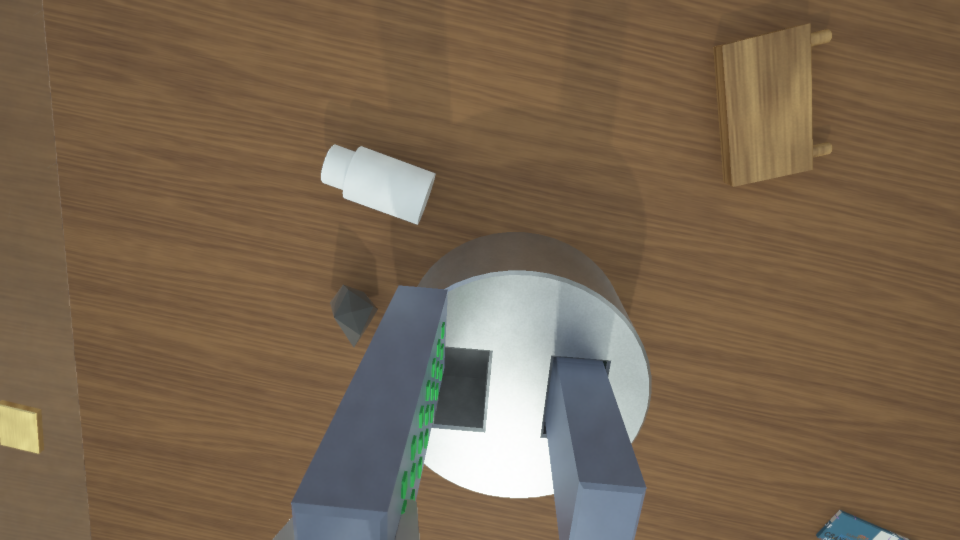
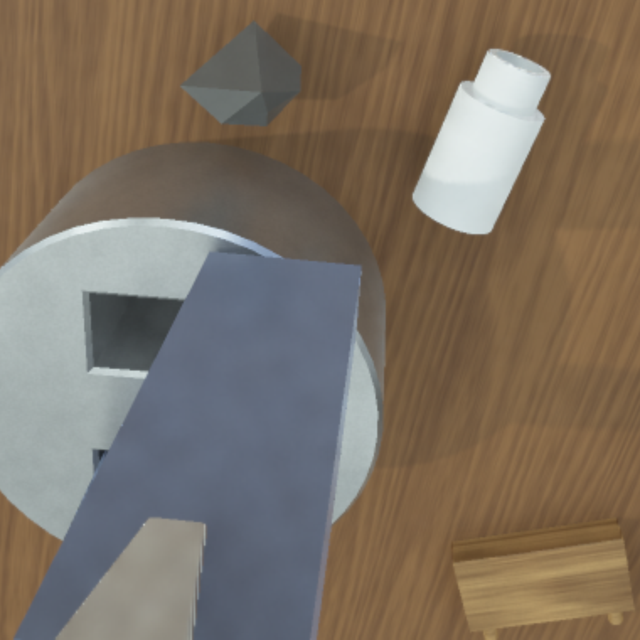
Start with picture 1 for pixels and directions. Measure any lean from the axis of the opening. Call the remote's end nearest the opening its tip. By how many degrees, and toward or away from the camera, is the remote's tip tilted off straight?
2 degrees, toward the camera.
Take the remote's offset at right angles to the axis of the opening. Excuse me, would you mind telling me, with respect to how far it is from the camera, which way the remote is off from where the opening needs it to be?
Too near the camera
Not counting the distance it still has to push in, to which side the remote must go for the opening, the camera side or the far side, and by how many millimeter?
To the far side, 25.6 mm.
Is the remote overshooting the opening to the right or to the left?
left
